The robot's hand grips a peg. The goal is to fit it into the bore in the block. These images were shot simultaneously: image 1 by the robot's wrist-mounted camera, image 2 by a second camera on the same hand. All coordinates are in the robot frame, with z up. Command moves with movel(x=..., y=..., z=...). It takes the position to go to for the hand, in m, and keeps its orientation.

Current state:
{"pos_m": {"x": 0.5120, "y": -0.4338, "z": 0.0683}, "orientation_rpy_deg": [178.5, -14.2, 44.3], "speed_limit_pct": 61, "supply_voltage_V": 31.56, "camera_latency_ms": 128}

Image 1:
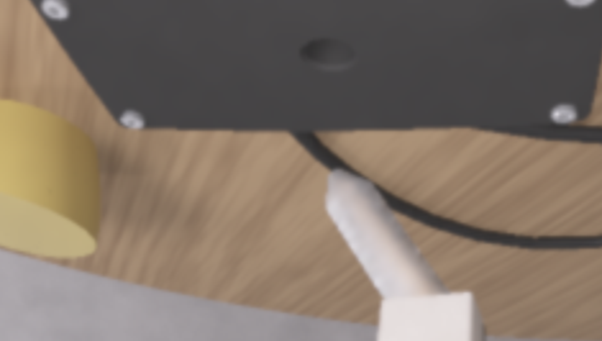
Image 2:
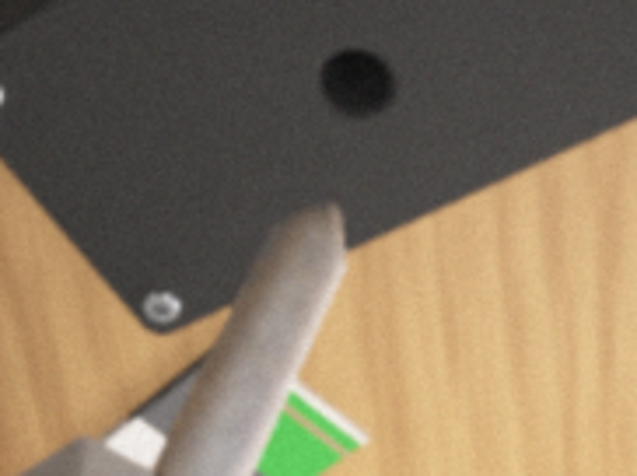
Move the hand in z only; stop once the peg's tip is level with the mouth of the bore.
movel(x=0.5120, y=-0.4338, z=0.0470)

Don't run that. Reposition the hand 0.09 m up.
movel(x=0.5120, y=-0.4338, z=0.1583)
